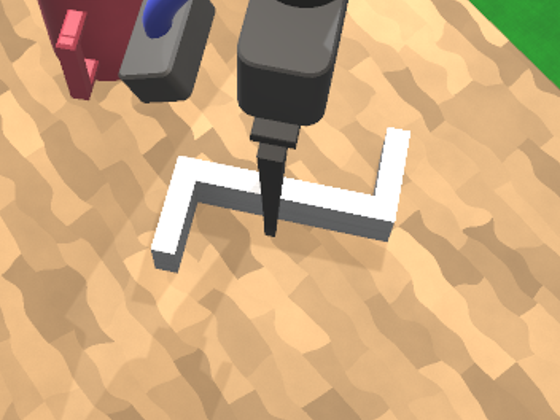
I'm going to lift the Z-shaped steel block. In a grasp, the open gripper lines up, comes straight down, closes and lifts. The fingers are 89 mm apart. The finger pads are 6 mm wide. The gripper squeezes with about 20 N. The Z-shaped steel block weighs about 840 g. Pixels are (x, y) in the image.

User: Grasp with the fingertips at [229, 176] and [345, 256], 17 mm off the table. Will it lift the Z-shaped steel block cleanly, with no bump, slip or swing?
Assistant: No
